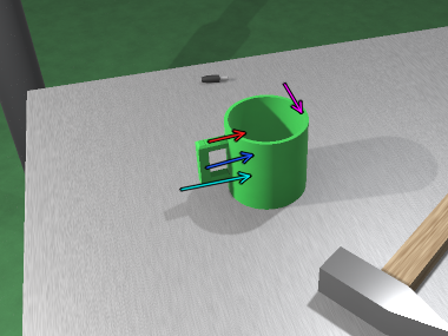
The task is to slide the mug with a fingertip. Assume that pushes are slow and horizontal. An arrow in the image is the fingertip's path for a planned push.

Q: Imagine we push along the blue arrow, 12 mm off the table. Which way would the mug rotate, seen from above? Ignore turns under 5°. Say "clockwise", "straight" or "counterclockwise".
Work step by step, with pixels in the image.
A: The push goes from (206, 167) to (251, 155).
In the image, it goes mostly right.
The center of mass is at (261, 157). Projected to the push's height, it's at (261, 174).
The push's line passes above the center of mass.
Pushing right, above the center of mass, turns it clockwise.
Answer: clockwise
